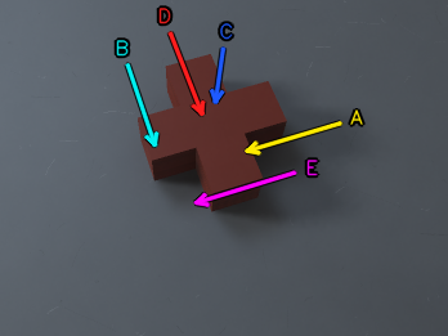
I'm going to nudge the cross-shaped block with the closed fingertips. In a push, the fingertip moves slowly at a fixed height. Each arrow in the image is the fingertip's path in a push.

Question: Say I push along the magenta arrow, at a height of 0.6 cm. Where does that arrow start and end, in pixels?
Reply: From (294, 172) to (196, 202)

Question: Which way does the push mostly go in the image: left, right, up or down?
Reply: left

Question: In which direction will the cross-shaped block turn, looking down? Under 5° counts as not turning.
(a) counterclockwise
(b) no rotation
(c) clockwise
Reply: c
